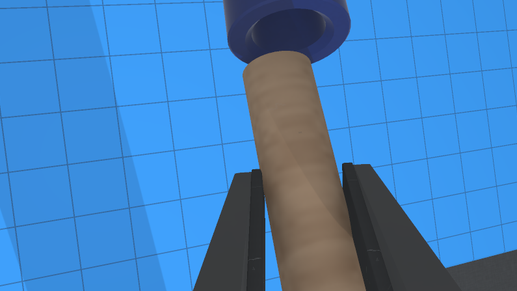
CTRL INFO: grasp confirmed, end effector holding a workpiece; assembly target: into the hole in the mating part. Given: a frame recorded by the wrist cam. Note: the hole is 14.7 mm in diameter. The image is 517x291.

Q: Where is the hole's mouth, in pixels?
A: (289, 37)
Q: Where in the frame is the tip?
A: (276, 70)
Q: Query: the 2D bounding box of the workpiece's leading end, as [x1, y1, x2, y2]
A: [242, 50, 310, 88]
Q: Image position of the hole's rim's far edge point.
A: (292, 57)
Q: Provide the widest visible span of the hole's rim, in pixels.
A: 75 px
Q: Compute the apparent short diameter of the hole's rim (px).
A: 43 px
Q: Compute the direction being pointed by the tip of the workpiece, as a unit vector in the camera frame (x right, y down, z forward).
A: [-0.19, -0.90, 0.40]
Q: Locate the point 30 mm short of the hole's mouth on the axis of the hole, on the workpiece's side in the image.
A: (315, 182)
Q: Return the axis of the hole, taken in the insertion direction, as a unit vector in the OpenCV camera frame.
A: [-0.14, -0.90, 0.40]
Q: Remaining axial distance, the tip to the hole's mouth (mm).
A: 2 mm
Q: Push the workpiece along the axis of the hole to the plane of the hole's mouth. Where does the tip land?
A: (275, 62)
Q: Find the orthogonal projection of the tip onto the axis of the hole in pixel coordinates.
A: (291, 46)
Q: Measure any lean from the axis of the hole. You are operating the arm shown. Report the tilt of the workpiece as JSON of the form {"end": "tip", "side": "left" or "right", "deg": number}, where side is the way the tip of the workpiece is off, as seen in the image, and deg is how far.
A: {"end": "tip", "side": "left", "deg": 3}
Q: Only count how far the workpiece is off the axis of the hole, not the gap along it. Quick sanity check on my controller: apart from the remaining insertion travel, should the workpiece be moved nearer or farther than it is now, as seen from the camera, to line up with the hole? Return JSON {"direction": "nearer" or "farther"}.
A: {"direction": "nearer"}
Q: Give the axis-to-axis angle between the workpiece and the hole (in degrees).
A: 3°
